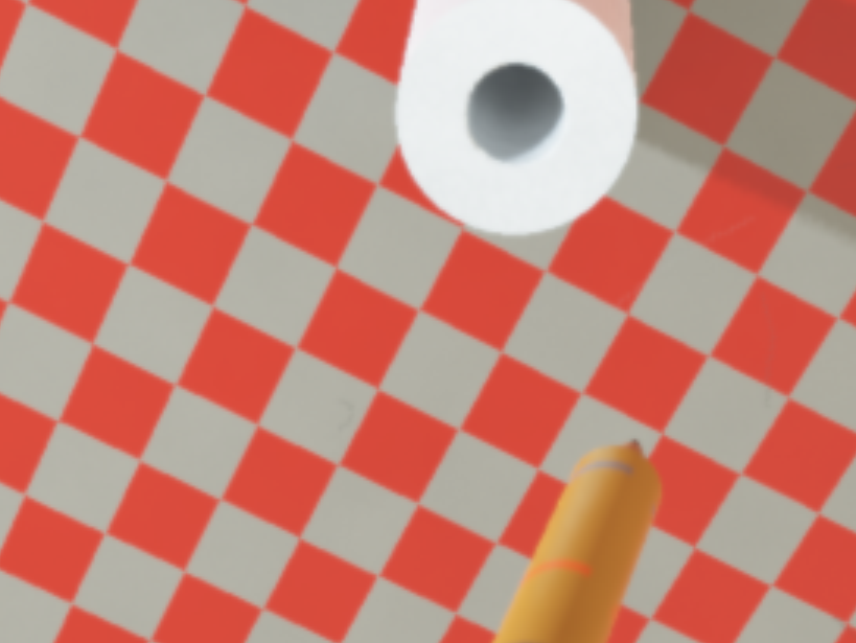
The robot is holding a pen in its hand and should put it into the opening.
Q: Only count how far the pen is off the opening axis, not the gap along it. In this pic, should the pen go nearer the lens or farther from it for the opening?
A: Nearer
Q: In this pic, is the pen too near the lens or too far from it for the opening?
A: Too far
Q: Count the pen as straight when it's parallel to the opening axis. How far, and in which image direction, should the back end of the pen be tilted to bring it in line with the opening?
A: 10° to the right
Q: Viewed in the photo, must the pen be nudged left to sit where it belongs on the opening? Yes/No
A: Yes
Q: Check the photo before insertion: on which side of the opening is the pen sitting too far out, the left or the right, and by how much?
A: The right, 11.2 mm
